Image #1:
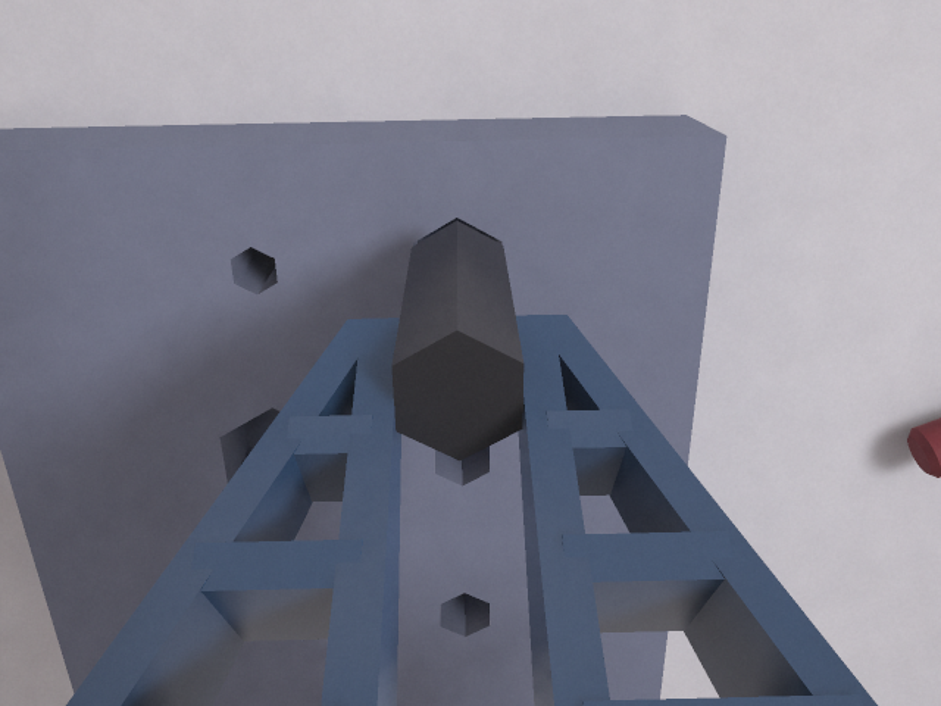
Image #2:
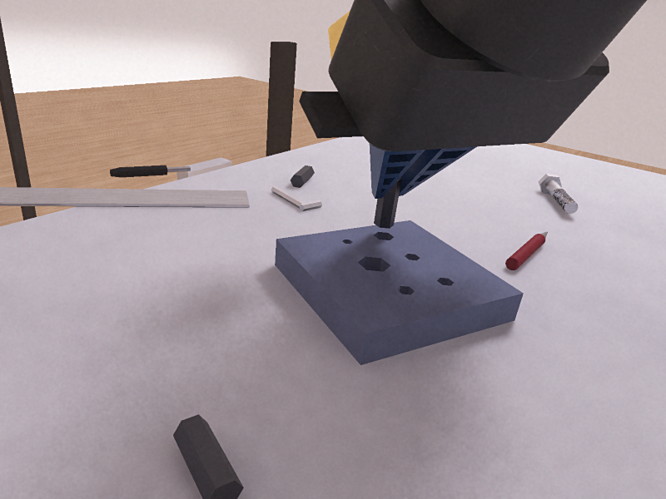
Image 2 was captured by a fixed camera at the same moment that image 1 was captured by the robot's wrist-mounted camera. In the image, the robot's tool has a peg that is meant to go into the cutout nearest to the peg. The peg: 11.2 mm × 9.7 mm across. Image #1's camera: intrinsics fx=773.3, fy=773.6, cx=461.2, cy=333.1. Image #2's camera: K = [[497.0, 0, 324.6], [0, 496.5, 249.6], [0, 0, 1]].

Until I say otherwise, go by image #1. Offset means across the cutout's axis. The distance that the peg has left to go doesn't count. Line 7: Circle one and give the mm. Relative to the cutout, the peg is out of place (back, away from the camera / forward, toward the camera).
Forward, toward the camera, 1.7 mm

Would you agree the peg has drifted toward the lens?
Yes
